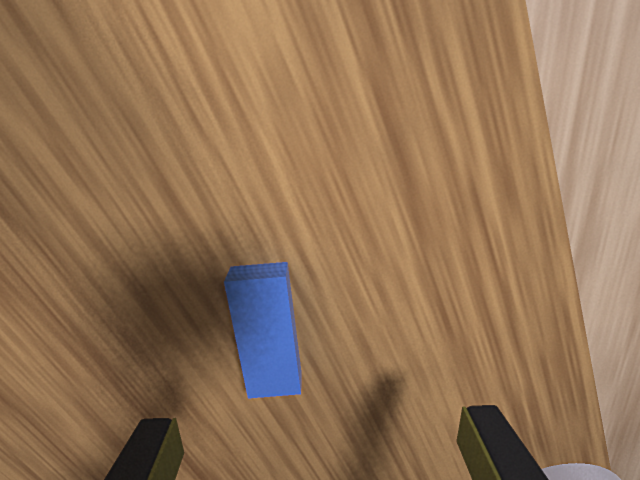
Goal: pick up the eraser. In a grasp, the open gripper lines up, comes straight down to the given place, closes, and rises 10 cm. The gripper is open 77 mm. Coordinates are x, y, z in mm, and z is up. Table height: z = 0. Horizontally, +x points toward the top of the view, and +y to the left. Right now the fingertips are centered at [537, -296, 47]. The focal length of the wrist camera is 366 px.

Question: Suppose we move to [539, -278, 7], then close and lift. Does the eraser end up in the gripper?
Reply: Yes

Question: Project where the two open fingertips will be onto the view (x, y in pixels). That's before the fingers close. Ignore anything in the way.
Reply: [167, 336] and [373, 328]

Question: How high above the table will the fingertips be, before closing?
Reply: 7 mm

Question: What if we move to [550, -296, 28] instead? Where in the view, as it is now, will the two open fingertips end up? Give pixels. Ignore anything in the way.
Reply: [195, 348] and [443, 338]

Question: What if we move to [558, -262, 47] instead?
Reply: [30, 377] and [337, 366]

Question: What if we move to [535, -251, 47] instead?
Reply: [14, 442] and [296, 431]

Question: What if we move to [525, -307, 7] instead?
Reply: [247, 365] and [445, 358]
